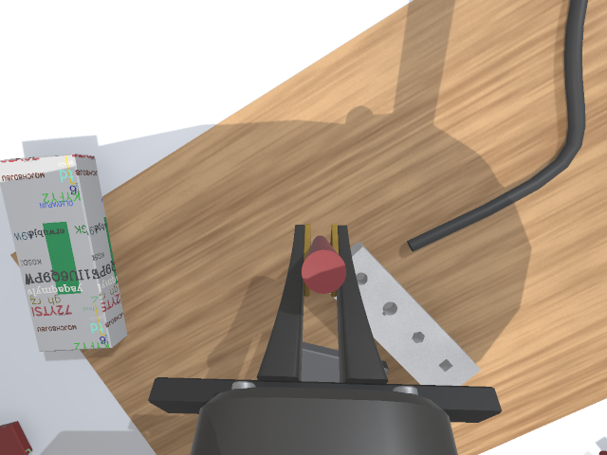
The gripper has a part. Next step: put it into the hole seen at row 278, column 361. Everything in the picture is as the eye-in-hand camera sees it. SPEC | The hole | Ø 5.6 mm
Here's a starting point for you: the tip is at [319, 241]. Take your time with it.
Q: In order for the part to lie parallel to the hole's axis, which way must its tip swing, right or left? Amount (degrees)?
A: right, 0.1 deg

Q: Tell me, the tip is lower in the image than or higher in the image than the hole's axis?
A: higher

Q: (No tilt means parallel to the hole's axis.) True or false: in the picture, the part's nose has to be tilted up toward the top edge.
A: True

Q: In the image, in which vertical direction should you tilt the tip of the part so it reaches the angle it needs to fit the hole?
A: Up
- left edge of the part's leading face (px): [314, 241]
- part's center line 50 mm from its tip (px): [323, 266]
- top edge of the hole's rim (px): [361, 272]
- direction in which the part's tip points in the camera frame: [0.03, -0.12, 0.99]
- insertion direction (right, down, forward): [0.03, -0.17, 0.99]
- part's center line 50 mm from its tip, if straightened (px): [322, 276]
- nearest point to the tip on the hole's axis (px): [361, 279]
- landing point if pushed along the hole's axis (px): [319, 240]
